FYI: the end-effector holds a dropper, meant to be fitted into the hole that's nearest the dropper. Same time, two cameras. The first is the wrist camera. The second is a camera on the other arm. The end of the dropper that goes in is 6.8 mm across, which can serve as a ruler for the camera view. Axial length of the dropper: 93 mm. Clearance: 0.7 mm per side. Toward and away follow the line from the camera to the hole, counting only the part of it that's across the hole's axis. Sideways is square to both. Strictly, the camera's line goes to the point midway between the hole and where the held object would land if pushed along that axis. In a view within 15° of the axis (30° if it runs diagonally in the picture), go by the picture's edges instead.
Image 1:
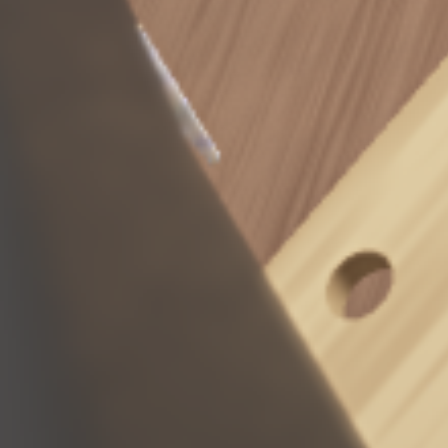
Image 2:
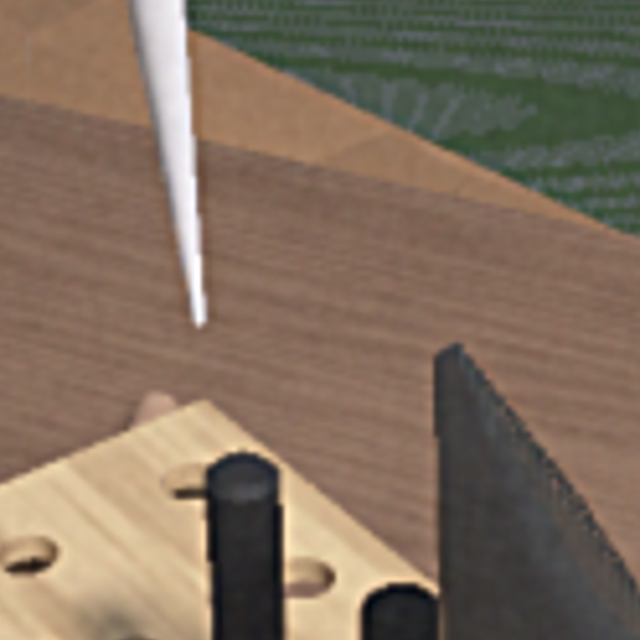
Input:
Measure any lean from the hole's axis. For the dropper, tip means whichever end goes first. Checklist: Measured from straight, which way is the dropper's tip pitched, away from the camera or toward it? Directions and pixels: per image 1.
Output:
The tip is pitched 7° away from the camera.
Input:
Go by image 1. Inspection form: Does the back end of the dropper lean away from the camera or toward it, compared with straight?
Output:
The back end leans 7° toward the camera.
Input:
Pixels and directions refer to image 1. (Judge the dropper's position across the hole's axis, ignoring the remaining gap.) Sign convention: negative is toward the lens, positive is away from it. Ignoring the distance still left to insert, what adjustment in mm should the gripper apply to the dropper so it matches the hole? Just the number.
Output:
-3.3
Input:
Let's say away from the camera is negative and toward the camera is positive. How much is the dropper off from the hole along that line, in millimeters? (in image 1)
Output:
-3.3 mm
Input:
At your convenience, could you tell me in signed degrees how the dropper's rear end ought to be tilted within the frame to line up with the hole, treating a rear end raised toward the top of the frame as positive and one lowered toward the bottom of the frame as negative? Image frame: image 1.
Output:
-6°
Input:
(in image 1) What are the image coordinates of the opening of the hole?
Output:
[359, 284]
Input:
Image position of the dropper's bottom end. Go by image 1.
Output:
[214, 158]
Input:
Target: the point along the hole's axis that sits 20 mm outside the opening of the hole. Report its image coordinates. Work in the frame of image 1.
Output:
[255, 180]
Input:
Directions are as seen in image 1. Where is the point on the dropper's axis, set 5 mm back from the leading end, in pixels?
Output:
[193, 130]
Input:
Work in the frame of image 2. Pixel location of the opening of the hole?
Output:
[191, 481]
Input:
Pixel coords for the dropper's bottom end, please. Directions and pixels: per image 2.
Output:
[198, 321]
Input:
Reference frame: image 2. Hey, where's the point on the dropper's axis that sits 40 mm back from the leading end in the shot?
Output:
[160, 46]
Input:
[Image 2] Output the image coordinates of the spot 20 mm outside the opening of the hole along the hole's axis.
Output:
[182, 353]
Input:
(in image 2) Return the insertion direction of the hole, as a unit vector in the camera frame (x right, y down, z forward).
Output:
[-0.01, 0.77, 0.64]
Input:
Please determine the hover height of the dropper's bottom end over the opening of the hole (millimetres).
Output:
23.0 mm
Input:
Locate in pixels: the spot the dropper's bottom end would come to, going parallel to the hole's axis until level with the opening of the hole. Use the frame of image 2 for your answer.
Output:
[207, 468]
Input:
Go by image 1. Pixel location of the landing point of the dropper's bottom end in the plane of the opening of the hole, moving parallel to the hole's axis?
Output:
[333, 277]
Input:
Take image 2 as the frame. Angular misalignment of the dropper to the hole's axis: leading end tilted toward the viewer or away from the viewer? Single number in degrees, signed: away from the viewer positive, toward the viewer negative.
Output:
9
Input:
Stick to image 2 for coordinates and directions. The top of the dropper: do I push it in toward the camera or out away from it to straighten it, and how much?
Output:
Out away from the camera, 9 degrees
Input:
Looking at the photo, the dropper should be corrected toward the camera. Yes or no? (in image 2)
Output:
Yes
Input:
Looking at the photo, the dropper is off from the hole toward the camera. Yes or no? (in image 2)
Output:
No
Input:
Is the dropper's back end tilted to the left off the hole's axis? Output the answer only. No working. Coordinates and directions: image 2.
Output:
Yes
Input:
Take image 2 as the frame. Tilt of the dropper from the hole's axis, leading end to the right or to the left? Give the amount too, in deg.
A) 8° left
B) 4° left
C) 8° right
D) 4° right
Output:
D
